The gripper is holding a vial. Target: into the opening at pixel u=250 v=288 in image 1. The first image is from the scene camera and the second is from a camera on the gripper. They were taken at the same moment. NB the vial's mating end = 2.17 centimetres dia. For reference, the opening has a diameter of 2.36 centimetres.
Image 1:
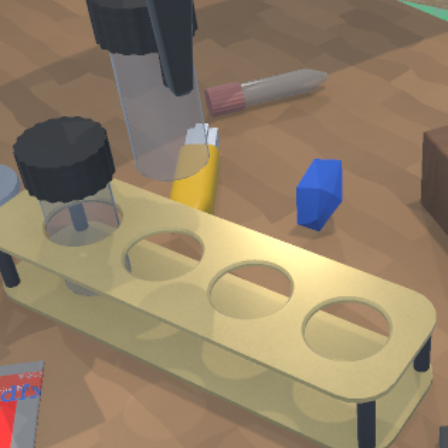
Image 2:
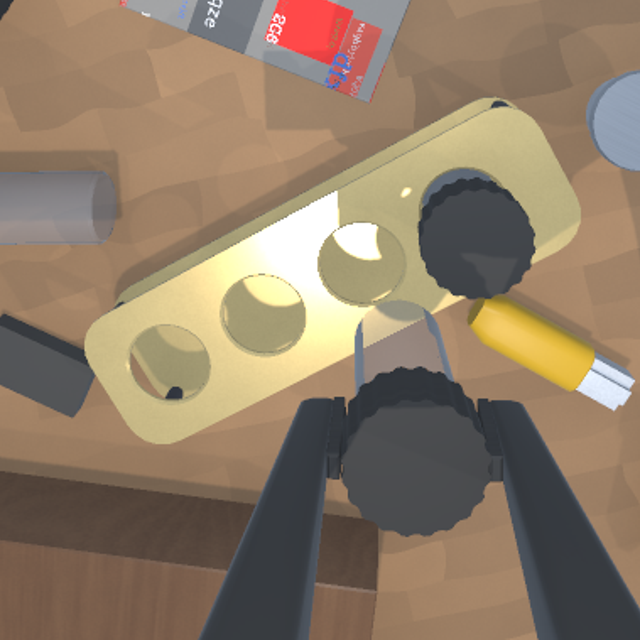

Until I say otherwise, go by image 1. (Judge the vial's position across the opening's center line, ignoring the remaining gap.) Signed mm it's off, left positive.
16.1 mm
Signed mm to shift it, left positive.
-16.1 mm
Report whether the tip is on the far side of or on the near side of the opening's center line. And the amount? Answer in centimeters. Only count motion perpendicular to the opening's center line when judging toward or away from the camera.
3.48 cm to the far side
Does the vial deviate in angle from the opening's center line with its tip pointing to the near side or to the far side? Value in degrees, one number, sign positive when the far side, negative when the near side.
-3
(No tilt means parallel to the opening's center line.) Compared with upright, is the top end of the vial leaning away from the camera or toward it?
away
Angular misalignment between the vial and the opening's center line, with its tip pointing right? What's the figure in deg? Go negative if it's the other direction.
+1
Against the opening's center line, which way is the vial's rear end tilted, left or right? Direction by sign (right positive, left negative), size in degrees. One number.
-1
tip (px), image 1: [173, 162]
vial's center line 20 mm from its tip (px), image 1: [161, 102]
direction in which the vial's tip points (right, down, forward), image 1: [0.05, 0.76, 0.65]
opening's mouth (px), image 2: [263, 315]
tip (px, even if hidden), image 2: [397, 339]
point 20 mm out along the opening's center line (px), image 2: [250, 346]
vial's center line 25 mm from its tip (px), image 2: [404, 389]
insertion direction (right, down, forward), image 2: [0.06, -0.16, 0.99]
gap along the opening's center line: 2.32 cm
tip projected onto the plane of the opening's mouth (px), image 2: [396, 303]
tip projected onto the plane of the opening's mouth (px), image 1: [185, 223]
